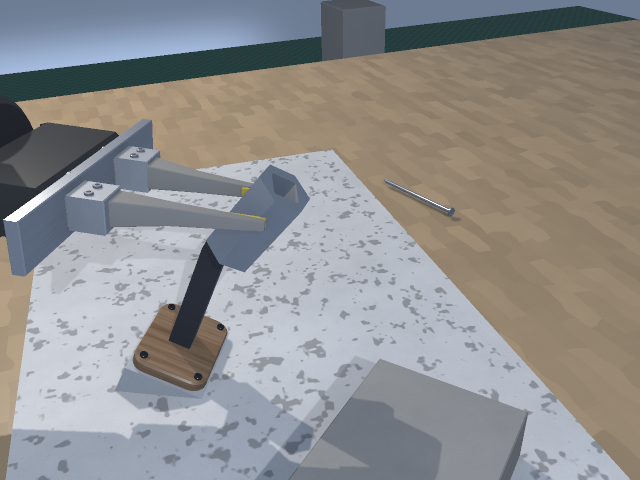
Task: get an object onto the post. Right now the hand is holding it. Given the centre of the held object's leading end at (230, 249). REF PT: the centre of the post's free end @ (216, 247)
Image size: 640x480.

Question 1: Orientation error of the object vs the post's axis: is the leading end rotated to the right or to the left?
left
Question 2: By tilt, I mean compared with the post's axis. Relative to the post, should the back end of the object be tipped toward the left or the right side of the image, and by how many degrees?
Toward the left side, 15 degrees
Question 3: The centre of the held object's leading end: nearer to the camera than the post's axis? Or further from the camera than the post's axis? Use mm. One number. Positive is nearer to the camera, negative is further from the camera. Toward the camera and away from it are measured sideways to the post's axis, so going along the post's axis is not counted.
13.8
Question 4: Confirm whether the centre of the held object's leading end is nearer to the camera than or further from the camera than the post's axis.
nearer
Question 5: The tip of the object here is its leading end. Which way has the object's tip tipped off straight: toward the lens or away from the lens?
Away from the lens, by 6°.
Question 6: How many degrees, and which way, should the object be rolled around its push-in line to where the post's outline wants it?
23° clockwise.
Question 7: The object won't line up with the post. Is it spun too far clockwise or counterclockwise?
It's spun 23° too far counterclockwise.
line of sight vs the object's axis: 51 degrees
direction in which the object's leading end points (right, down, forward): [-0.59, 0.59, 0.55]
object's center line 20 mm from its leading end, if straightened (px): (243, 216)
